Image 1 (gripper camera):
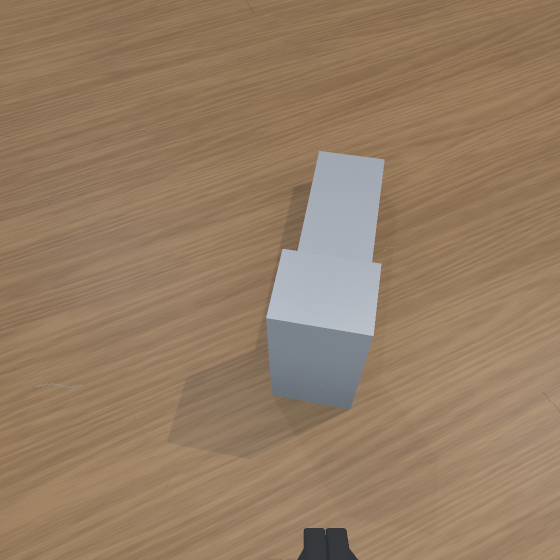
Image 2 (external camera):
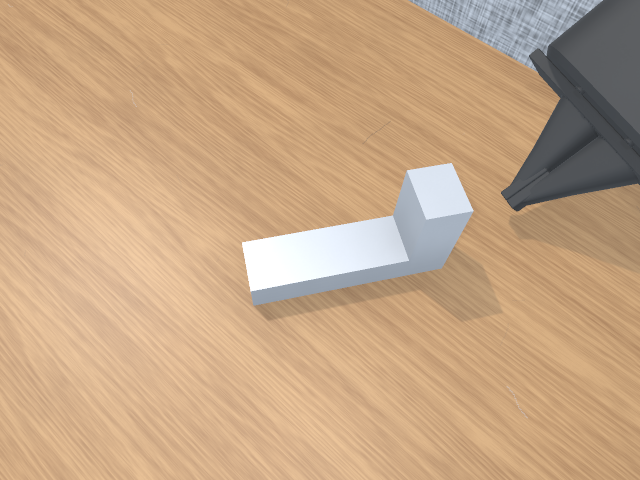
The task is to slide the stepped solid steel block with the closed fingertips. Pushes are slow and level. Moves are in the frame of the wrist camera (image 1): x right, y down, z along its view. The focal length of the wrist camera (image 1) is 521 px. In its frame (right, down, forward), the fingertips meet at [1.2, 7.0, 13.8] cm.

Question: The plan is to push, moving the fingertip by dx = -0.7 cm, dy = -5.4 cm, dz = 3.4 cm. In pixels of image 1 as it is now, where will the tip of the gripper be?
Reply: [294, 328]

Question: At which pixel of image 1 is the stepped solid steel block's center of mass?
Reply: [330, 282]

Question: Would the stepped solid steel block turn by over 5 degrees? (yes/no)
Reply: yes
